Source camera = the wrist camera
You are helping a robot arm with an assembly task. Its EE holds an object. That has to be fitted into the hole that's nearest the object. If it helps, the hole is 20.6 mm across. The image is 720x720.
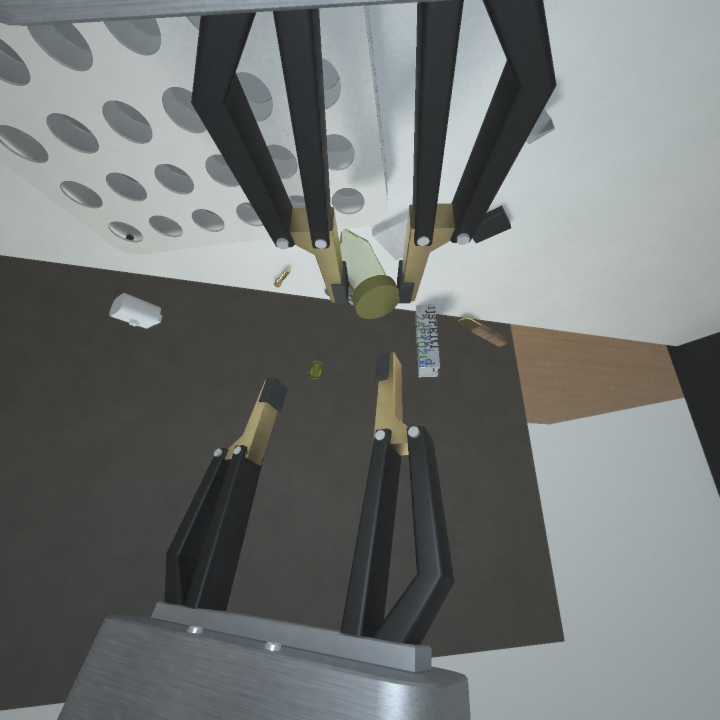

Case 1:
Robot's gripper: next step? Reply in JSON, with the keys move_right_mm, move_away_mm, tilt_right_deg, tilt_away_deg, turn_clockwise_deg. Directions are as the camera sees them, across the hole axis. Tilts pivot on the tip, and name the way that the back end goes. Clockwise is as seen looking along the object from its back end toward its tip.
{"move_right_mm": 1.5, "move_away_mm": 3.0, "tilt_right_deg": -19, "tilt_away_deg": 11, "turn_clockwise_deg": 0}
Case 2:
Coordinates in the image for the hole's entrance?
(348, 201)
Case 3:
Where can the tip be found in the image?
(344, 232)
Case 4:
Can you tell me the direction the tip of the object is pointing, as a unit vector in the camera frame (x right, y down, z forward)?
[-0.32, -0.82, 0.48]
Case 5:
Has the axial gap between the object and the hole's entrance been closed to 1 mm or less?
no
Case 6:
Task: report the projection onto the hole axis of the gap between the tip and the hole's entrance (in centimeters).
2.72 cm
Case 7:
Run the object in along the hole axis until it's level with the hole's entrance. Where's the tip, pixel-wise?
(345, 197)
